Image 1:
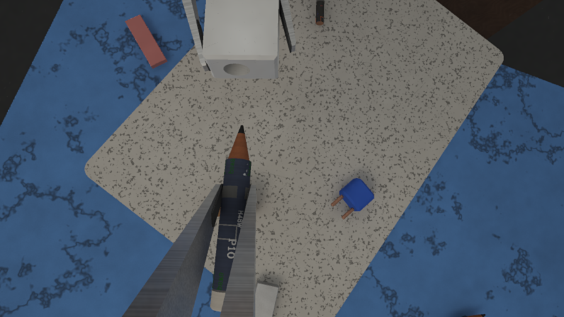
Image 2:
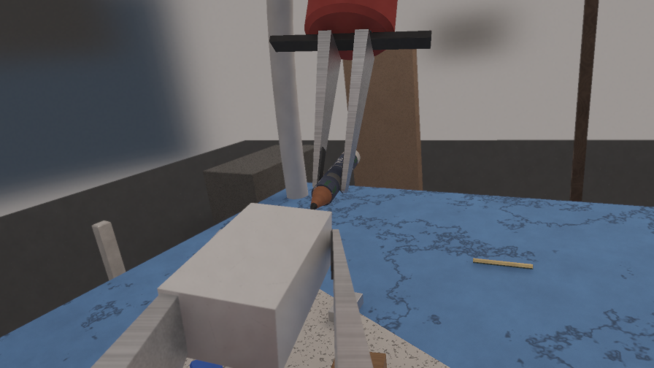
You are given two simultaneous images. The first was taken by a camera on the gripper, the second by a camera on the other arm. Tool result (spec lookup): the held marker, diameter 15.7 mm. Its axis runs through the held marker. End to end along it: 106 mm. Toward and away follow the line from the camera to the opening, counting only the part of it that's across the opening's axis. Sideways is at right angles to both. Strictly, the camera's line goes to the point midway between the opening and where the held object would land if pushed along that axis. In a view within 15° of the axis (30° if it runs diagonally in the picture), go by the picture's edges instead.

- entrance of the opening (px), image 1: (236, 69)
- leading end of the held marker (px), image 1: (242, 125)
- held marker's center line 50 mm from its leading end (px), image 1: (234, 206)
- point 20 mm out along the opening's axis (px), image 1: (235, 99)
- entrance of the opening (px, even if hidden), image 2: (299, 232)
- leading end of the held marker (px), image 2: (310, 209)
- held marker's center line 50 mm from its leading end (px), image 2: (333, 180)
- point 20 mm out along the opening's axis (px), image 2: (310, 216)
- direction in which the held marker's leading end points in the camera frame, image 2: [-0.29, 0.38, -0.88]
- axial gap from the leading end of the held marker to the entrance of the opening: 0.0354 m
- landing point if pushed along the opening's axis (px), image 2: (291, 236)
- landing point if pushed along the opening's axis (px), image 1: (244, 72)
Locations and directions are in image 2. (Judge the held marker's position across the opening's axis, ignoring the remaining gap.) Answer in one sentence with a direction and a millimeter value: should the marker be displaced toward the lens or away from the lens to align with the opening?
It should be displaced 5.1 mm toward the lens.
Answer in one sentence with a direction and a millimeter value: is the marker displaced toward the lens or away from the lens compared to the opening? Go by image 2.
It is displaced 5.1 mm away from the lens.
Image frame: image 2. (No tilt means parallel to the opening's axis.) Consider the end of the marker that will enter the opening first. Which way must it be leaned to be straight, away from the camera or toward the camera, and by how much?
Toward the camera, 3.0°
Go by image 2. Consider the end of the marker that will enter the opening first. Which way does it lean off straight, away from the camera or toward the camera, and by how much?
Away from the camera, 3.0°
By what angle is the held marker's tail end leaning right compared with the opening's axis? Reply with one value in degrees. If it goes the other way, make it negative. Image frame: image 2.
+1.2
